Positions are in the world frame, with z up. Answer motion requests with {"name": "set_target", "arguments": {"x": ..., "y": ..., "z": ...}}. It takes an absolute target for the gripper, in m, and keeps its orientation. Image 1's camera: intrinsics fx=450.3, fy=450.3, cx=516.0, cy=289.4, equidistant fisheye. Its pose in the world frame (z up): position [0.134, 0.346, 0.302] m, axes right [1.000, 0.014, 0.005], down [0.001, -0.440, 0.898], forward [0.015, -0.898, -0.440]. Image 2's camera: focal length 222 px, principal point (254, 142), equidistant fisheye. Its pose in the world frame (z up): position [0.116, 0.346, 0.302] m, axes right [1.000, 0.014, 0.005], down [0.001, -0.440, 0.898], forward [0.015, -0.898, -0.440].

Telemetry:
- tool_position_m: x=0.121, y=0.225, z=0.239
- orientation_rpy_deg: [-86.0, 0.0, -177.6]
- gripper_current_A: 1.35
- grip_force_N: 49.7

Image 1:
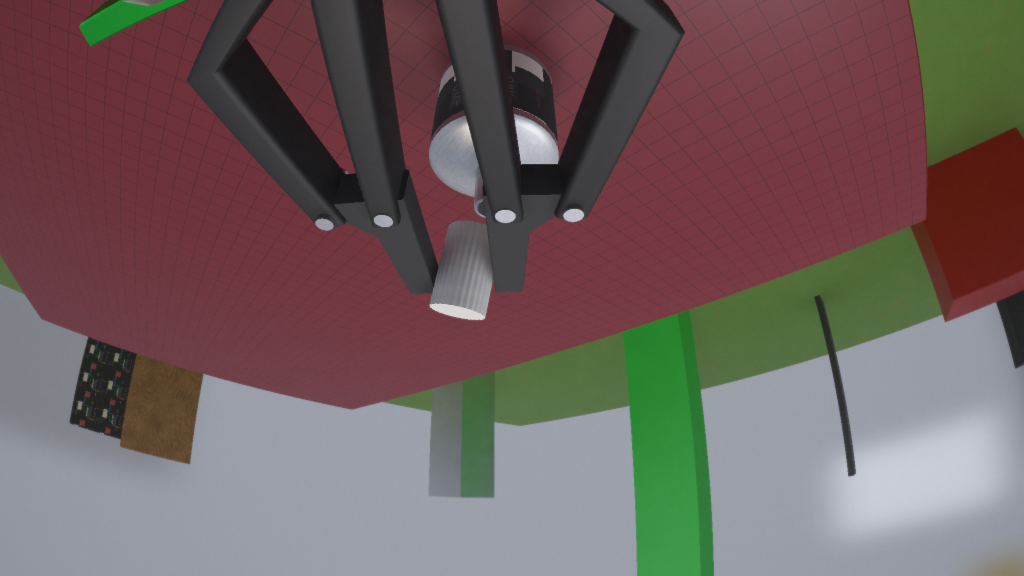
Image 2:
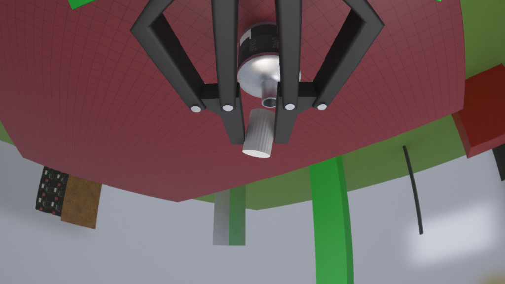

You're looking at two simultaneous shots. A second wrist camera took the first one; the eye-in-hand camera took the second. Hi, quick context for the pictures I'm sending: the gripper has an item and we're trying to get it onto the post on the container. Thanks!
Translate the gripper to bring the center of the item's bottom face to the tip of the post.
{"name": "set_target", "arguments": {"x": 0.126, "y": 0.225, "z": 0.230}}
